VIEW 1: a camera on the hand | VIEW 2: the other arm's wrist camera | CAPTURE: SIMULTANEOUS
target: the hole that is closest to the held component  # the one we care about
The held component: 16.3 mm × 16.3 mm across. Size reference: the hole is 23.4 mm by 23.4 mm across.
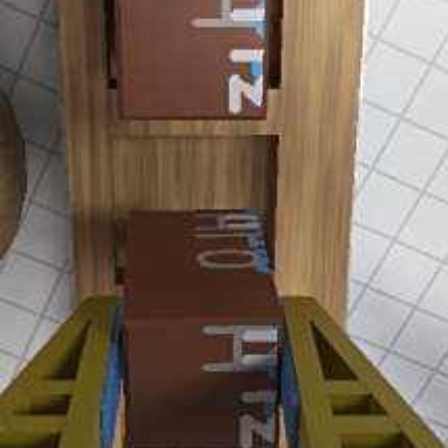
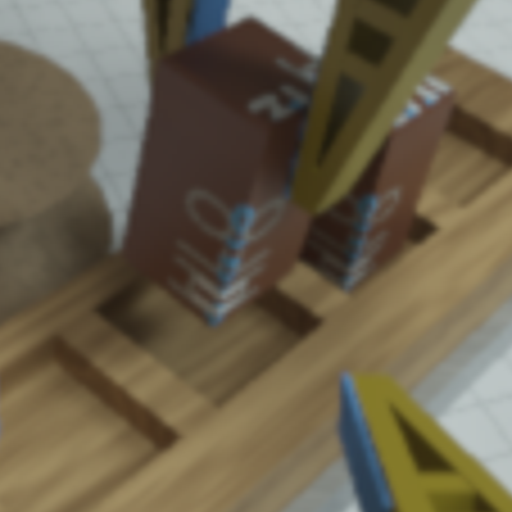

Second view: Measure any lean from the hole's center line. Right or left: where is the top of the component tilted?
right
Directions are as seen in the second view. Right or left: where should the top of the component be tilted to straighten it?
left
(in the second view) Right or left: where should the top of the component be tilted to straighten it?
left
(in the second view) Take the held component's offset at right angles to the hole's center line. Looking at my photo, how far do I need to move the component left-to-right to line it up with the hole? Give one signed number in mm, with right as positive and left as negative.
+1.8 mm
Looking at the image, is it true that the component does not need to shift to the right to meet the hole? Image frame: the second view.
No
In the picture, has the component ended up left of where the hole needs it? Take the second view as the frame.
Yes
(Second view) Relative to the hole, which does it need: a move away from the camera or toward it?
away
